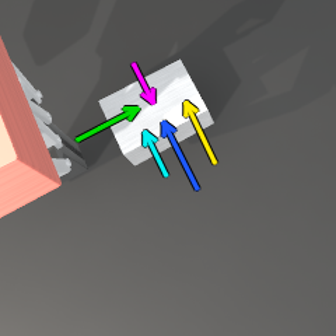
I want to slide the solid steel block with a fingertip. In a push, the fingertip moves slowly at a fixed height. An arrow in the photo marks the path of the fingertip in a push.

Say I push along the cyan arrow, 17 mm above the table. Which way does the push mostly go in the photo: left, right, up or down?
up

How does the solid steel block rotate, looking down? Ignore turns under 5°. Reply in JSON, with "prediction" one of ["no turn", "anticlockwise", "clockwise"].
{"prediction": "clockwise"}
